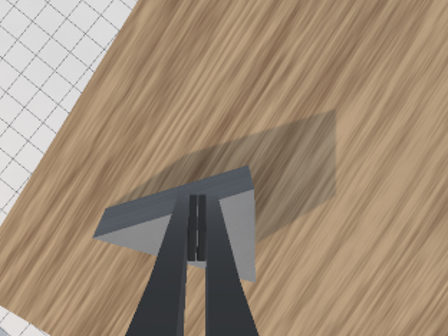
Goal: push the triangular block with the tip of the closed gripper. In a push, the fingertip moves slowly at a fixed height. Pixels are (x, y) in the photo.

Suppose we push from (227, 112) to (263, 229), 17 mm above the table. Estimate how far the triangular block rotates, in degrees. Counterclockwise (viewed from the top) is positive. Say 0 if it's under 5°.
-45

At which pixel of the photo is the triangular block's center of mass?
(200, 221)

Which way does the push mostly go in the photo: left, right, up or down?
down
